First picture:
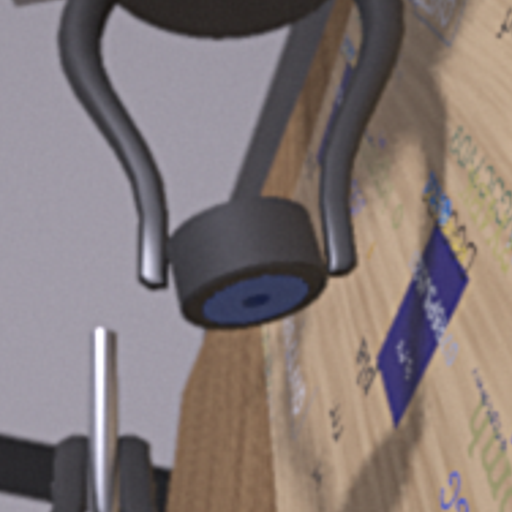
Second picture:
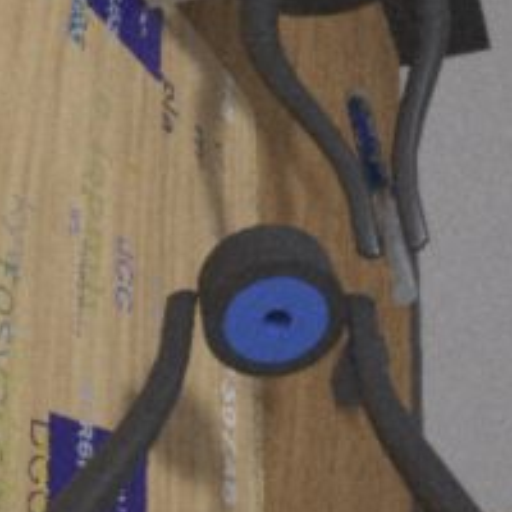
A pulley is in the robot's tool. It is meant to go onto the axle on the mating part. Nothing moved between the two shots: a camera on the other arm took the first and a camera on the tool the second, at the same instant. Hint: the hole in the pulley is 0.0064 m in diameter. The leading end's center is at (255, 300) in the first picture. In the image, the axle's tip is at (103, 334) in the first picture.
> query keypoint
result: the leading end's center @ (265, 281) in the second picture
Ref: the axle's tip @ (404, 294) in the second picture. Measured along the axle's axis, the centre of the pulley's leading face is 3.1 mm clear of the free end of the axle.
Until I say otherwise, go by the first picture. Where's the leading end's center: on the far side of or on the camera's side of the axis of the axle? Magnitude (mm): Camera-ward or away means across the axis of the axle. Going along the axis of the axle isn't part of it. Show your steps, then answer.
The first picture: leading end at (255, 300), axle at (103, 334)
The second picture: leading end at (265, 281), axle at (404, 294)
Let g be the gap along the axis, d the offset away from the first picture's camera, and s the offset to the right in the first picture
s ≈ 31.9 mm
In the first picture it looks 6.9 mm out along the axis: 0.95 g - 0.33 d + 0.03 s = 6.9
In the second picture it looks -10.0 mm out along the axis: 0.57 g + 0.81 d - 0.13 s = -10.0
Solving: g = 3.0 mm, d = -9.3 mm
=> 9.3 mm to the camera's side

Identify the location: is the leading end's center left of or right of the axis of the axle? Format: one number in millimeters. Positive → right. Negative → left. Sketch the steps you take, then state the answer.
Leading end at (255, 300), axle at (103, 334)
Gap along the axis ≈ 3.1 mm
Pushed straight on, it lands at (256, 315)
Its miss has a component of 154.2 px right
Scale that way ≈ 4.84 px/mm
Offset = 154.2 / 4.84 = 31.9 mm
=> +31.9

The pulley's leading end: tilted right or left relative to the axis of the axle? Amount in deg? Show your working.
Leading end at (255, 300)
10 mm back along its center line: (244, 257)
If it were straight, that would be at (252, 256)
The difference has a component of 8.1 px left
At about 4.8 px/mm, that's 8.1 / 4.8 = 1.7 mm
Its tail end leans asin(1.7 / 10) = 10° that way, so its leading end points right
=> 10° right
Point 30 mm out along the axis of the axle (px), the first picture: (103, 208)
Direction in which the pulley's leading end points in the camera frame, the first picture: [0.16, 0.94, -0.31]
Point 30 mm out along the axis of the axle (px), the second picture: (423, 375)
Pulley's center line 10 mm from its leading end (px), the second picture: (272, 307)
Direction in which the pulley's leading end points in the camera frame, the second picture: [-0.15, -0.53, 0.84]
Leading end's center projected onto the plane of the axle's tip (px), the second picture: (265, 274)

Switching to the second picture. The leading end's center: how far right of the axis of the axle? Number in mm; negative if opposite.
-31.8

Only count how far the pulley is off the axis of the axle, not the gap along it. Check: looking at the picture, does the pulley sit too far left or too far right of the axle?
Too far left
